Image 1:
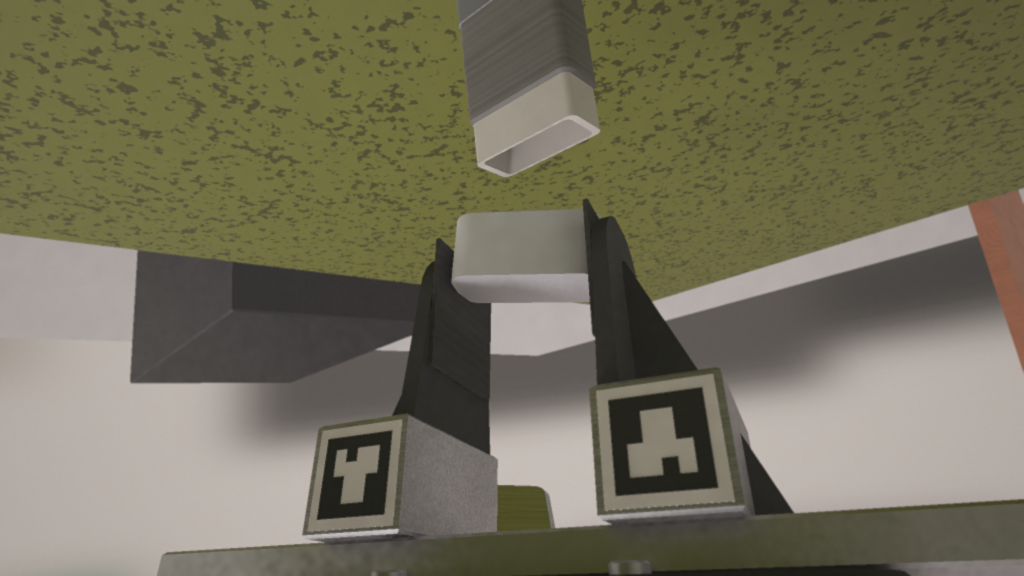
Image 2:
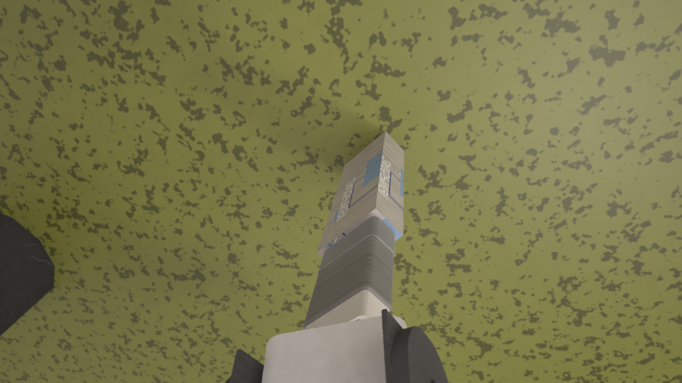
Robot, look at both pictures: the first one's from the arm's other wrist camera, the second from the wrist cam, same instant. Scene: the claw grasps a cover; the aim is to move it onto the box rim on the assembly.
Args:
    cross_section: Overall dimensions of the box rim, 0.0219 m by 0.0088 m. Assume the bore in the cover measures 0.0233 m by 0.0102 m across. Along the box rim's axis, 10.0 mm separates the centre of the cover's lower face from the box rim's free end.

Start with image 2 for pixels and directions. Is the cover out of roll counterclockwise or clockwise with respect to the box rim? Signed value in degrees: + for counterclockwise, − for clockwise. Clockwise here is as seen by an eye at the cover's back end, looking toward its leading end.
-31
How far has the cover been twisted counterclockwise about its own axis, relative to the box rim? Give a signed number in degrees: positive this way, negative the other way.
-31
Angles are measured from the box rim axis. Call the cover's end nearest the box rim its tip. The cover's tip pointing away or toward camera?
toward
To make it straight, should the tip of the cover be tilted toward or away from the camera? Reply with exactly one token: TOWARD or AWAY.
AWAY
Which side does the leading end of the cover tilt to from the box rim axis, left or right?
left
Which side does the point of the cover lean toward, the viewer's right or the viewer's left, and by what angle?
The viewer's left, 10°
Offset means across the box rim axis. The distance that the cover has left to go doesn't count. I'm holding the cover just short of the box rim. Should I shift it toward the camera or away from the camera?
I should shift it away from the camera.
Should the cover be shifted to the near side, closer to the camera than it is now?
No
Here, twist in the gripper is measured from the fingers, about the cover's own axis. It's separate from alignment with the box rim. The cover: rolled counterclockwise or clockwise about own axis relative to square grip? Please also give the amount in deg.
clockwise, 15°
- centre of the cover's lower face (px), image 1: (530, 227)
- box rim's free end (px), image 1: (536, 148)
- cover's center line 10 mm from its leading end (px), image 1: (528, 275)
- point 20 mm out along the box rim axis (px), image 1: (551, 256)
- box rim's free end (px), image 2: (341, 346)
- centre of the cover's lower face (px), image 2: (339, 345)
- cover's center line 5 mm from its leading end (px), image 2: (340, 369)
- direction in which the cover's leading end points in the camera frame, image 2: [-0.03, -0.56, 0.83]
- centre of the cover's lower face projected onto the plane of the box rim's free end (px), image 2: (346, 308)
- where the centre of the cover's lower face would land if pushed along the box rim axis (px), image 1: (524, 179)
